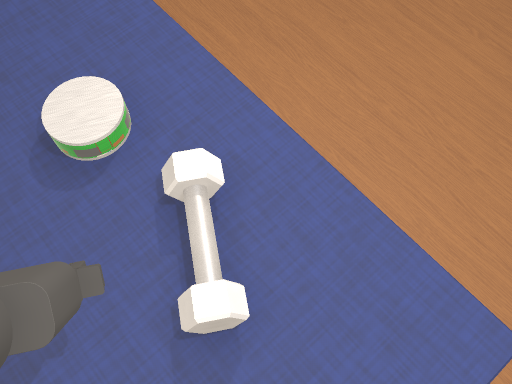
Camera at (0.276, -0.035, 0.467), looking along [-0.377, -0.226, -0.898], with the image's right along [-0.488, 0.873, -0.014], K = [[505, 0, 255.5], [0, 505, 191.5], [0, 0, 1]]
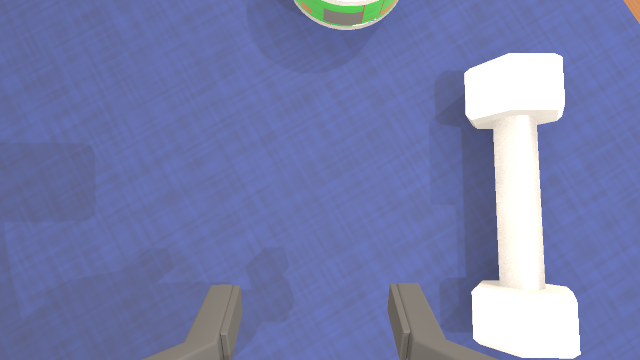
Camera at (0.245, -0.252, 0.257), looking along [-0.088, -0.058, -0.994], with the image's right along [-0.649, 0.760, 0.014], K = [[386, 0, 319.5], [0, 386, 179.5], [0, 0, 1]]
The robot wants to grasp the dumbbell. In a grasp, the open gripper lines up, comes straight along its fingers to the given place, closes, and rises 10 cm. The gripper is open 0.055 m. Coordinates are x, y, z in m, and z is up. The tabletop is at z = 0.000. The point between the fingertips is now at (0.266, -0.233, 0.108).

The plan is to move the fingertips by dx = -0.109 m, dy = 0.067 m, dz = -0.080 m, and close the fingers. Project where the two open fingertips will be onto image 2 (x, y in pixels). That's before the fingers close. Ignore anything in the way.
(472, 202) and (564, 202)

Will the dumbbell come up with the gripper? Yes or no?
Yes
